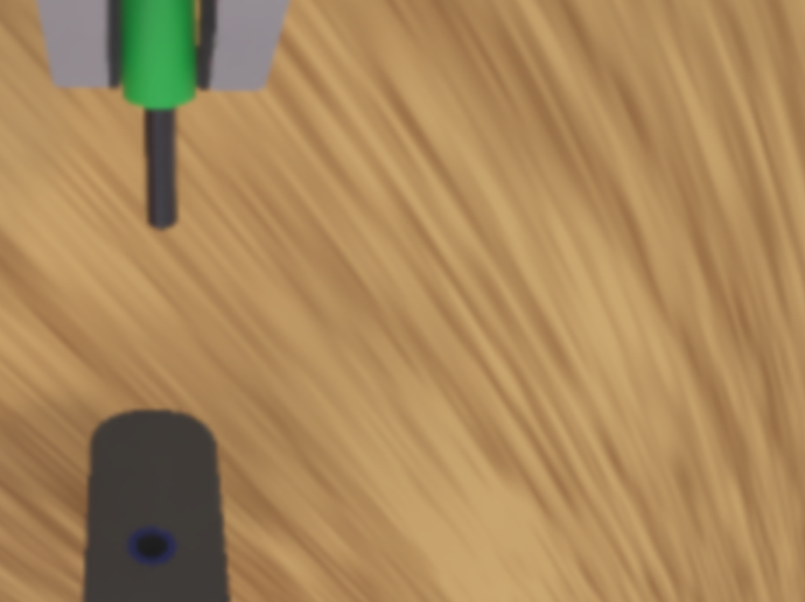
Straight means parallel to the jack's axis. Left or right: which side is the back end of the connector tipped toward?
Left

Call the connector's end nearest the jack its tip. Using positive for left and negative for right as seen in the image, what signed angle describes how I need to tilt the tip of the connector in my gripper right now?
3°

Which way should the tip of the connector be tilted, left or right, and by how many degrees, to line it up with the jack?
Left, 3 degrees

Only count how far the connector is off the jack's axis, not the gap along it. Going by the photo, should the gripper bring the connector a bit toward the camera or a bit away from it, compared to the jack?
A bit toward the camera, 13.2 mm.

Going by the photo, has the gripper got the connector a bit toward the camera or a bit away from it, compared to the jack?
A bit away from the camera, 13.2 mm.

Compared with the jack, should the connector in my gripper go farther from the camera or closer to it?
It should go closer to the camera.
